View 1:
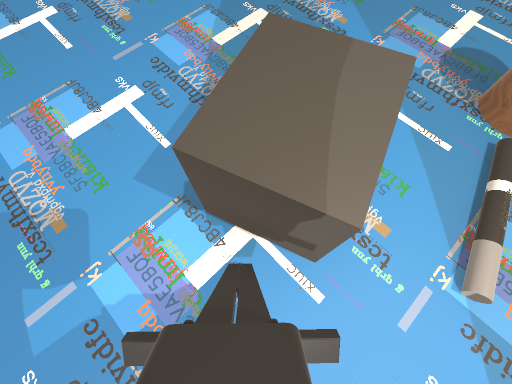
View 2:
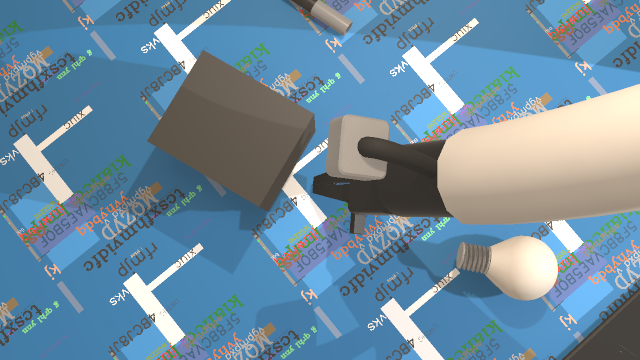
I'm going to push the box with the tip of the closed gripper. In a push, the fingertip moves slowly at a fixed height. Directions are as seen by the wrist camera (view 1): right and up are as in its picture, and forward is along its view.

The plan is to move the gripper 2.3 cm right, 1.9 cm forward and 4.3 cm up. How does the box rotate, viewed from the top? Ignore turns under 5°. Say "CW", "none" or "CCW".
none

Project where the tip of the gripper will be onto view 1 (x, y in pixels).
[271, 203]

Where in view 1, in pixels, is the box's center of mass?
[293, 147]

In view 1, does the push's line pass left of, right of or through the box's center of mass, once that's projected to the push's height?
Through it
